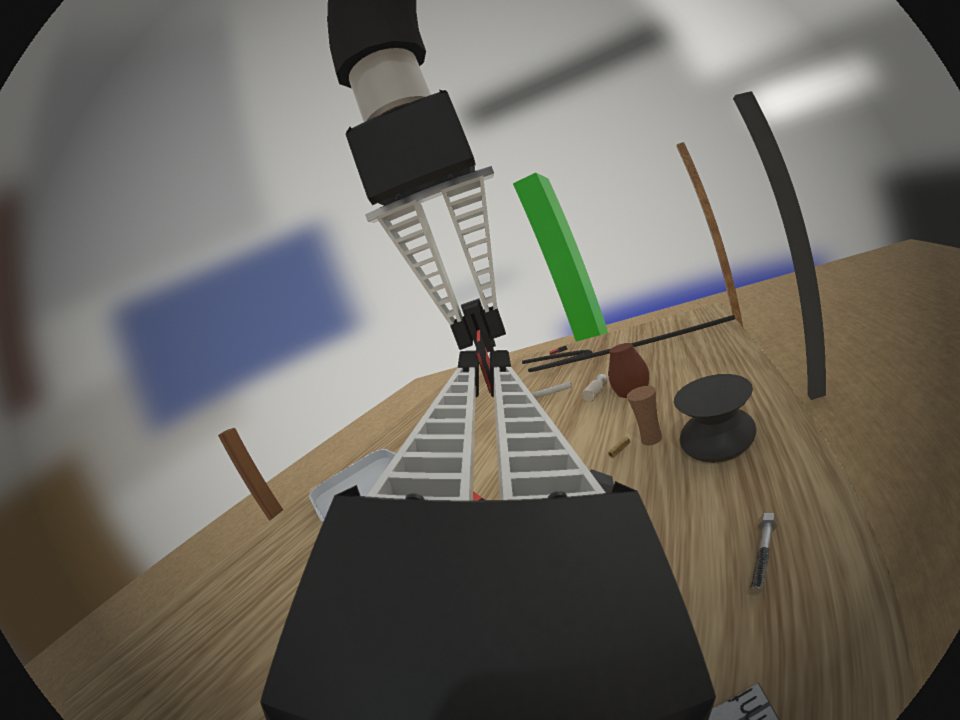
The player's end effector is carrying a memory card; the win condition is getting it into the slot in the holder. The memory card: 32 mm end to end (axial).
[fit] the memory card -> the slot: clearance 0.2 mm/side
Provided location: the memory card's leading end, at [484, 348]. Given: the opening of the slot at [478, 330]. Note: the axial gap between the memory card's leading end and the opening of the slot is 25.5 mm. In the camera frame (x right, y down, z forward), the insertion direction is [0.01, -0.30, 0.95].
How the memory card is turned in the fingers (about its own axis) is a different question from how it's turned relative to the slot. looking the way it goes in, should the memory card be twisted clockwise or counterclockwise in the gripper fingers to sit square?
clockwise
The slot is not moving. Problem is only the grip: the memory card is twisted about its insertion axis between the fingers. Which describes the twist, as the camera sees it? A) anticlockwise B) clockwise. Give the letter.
A
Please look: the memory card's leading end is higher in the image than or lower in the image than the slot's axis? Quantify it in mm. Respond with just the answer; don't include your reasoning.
5.1 mm lower
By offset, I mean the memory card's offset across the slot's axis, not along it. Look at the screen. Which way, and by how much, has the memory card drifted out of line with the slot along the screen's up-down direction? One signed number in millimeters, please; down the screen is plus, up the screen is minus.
+5.1 mm
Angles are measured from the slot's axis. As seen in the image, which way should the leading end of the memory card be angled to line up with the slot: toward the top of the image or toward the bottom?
bottom
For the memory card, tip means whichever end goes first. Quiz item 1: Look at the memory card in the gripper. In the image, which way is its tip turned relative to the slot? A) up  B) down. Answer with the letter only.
A
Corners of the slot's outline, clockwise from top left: [470, 314], [473, 313], [486, 347], [482, 348]
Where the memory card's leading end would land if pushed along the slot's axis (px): [484, 338]
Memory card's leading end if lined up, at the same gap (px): [477, 340]
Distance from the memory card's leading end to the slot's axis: 6.4 mm
